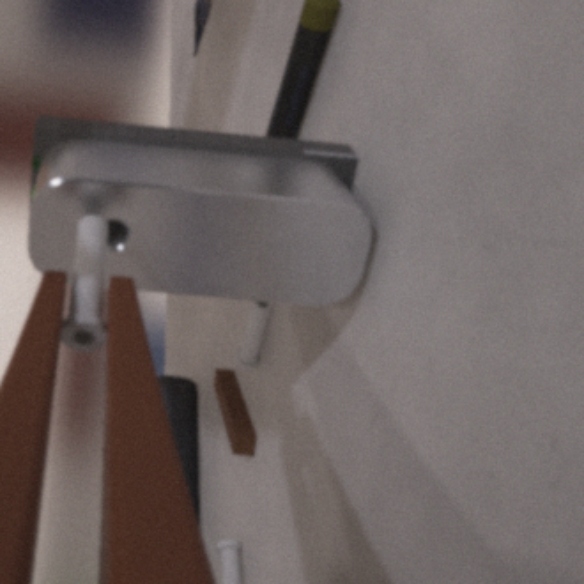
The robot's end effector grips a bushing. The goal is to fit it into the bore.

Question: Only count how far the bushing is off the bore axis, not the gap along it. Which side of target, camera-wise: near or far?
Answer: Near.
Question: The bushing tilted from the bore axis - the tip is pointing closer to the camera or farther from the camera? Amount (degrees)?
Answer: Closer, 16°
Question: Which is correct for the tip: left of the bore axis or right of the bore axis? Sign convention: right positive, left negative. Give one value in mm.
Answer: -4.4
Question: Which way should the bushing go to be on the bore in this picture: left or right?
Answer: right
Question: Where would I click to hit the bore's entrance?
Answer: (114, 235)
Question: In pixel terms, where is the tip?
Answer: (93, 226)
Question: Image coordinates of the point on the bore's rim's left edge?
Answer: (98, 234)
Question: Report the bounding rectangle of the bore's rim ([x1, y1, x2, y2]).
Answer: [98, 221, 129, 248]
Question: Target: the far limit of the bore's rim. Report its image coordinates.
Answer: (113, 248)
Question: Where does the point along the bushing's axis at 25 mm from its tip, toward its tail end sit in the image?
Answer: (84, 326)
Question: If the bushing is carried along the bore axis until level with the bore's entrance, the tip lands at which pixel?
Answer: (94, 214)
